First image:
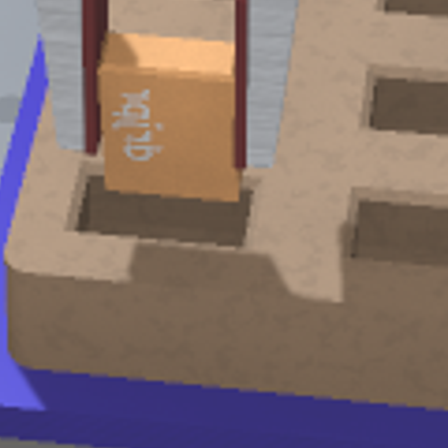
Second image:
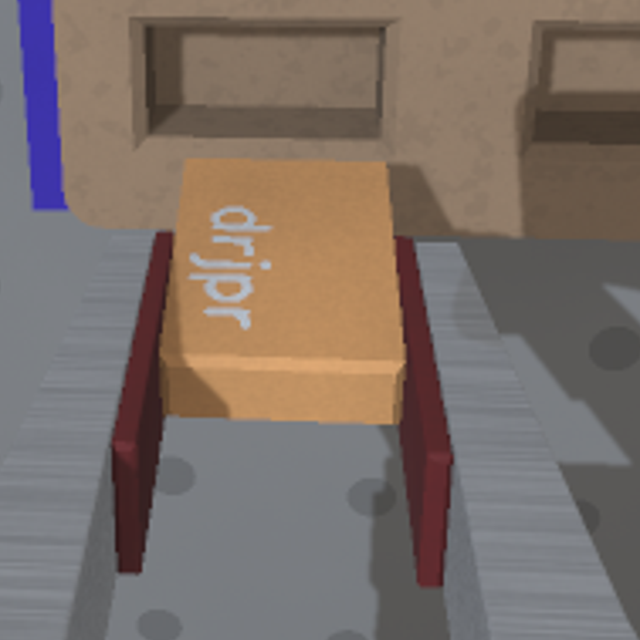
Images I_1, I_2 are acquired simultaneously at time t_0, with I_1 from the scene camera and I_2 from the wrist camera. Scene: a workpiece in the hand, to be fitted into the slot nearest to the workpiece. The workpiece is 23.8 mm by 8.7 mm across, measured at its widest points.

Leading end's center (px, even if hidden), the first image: (175, 179)
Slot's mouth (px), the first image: (165, 204)
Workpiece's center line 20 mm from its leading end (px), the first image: (172, 108)
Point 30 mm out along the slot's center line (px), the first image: (164, 77)
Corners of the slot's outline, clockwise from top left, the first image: (88, 167), (253, 182), (243, 241), (74, 225)
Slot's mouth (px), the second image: (263, 88)
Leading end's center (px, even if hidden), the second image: (284, 184)
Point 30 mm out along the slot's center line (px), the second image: (257, 191)
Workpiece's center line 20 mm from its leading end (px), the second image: (282, 294)
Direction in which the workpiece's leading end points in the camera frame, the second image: [0.08, -0.54, 0.84]
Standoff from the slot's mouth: 13 mm
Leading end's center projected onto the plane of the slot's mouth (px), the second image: (285, 141)
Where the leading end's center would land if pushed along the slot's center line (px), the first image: (175, 233)

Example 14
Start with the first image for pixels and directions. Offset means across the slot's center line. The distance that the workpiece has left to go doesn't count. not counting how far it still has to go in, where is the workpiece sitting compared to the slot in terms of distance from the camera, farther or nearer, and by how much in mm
nearer, 8 mm

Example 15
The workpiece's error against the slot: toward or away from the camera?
Toward

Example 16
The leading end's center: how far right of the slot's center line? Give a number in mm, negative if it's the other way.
2

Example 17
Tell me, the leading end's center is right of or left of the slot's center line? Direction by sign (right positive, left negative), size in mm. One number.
2

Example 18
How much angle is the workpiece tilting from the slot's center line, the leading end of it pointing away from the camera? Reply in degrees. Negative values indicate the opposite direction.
10

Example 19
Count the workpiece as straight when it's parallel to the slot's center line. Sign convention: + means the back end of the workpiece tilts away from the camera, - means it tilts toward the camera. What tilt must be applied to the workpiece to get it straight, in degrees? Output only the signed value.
+10

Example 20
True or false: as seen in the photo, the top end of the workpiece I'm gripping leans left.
True

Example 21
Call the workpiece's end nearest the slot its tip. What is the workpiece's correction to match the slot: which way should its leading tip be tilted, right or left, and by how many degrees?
Left, 2 degrees

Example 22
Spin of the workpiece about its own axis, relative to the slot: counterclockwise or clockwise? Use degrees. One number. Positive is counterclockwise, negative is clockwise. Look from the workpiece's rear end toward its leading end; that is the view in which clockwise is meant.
0

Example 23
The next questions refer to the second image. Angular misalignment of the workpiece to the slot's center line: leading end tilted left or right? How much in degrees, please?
0 degrees
